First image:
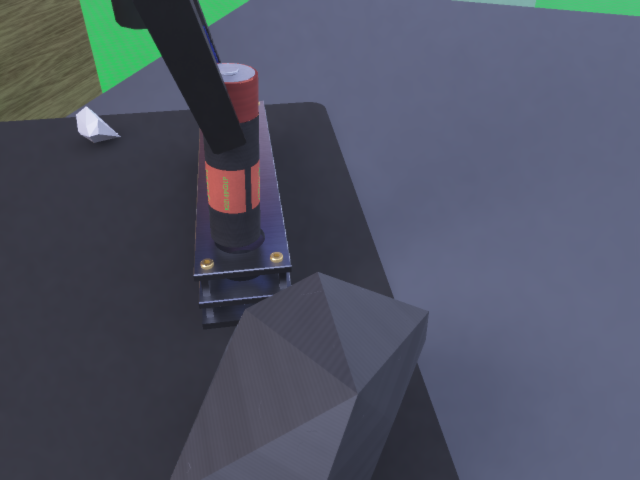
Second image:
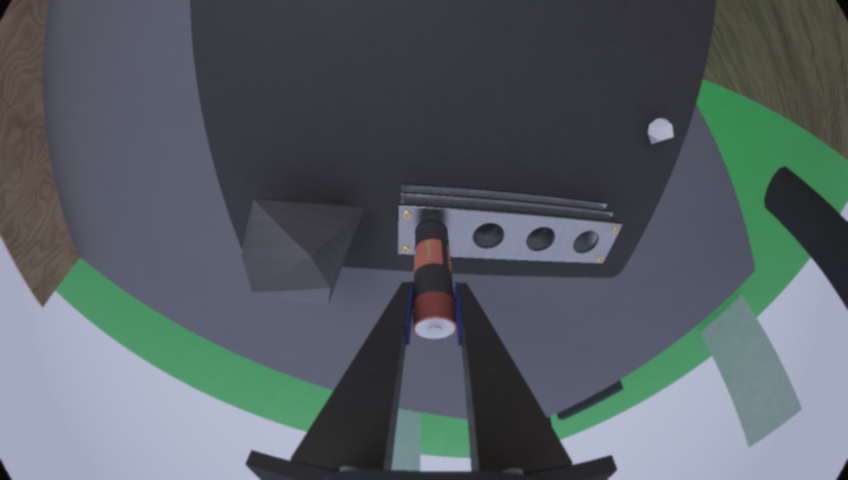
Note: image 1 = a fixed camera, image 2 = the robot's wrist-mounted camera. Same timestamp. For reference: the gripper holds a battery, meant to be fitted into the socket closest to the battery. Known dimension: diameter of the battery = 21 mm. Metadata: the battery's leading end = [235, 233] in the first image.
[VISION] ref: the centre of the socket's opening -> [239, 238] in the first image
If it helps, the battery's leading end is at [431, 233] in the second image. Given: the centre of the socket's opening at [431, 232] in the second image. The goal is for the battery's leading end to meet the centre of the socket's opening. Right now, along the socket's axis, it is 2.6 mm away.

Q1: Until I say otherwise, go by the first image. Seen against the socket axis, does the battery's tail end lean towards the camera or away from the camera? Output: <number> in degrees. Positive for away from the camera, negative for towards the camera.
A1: 1
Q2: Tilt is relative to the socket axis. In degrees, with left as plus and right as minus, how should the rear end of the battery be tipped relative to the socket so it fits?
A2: +3°
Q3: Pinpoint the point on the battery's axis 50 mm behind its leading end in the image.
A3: [230, 124]
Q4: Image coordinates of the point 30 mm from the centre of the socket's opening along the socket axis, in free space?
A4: [232, 178]
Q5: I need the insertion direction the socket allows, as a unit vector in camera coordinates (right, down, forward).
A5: [0.00, 0.79, 0.61]
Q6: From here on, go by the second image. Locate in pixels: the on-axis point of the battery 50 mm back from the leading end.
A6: [433, 296]
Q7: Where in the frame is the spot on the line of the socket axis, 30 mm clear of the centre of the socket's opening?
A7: [431, 264]
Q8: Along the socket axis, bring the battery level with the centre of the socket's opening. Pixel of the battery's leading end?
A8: [431, 231]
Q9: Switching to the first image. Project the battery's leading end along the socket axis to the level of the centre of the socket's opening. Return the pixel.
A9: [236, 238]
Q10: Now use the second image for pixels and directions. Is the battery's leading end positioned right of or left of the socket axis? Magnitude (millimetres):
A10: Right, 0.1 mm
